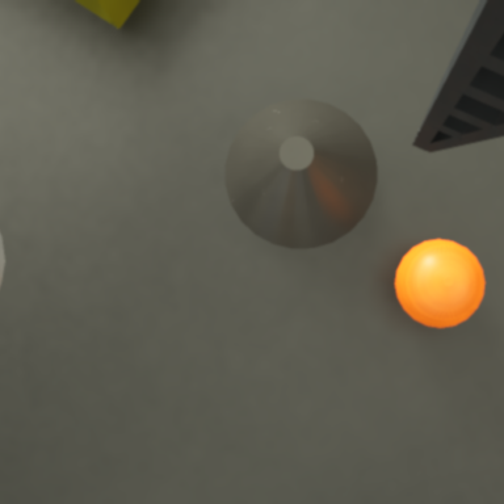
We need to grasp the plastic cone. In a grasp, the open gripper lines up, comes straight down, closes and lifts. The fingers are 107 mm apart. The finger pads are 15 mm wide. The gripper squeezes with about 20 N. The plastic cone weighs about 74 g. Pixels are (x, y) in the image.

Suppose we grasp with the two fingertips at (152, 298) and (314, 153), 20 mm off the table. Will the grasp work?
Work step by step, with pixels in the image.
Way in: a finger hits the plastic cone at (312, 142).
Answer: No.
